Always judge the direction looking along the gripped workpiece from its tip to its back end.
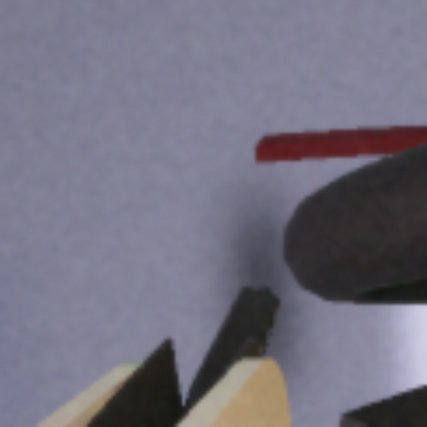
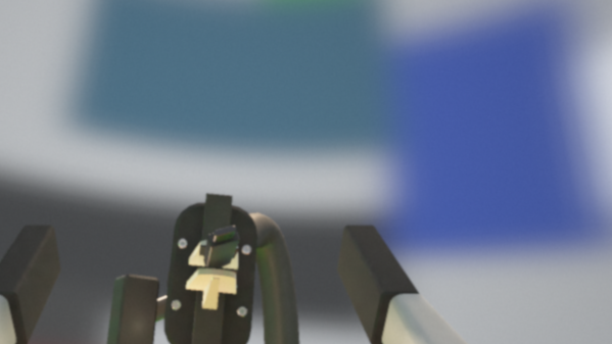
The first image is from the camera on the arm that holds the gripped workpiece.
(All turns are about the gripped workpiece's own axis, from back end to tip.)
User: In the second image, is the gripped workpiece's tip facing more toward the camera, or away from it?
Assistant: toward
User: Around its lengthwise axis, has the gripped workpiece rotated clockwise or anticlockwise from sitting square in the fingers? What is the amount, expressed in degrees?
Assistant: 22° anticlockwise
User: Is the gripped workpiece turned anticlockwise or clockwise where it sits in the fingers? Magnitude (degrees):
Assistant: 22° anticlockwise
